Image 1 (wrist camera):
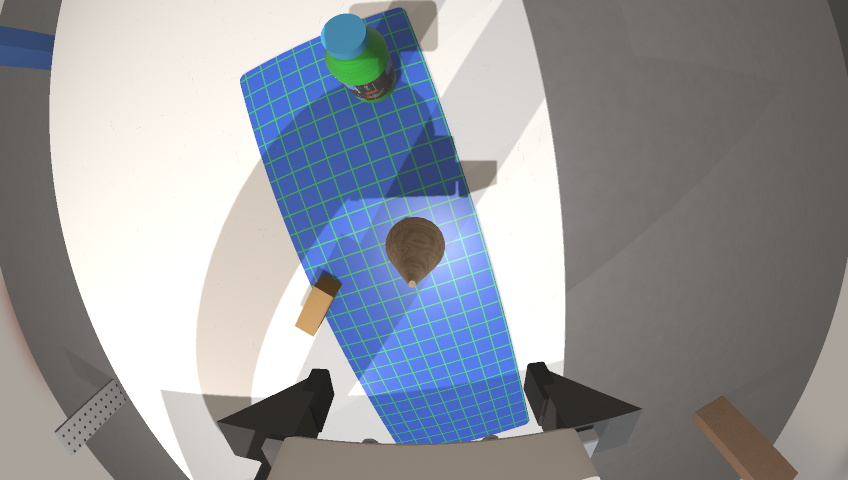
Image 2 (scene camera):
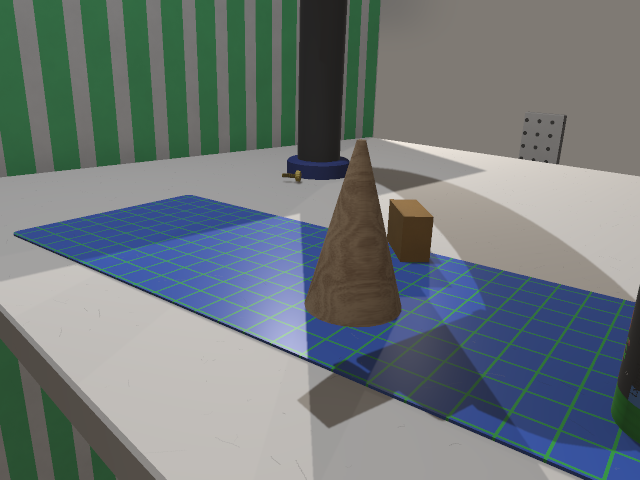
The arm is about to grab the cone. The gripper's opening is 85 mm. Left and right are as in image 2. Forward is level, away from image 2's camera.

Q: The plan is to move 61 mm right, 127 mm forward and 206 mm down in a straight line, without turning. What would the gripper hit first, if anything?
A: Nothing
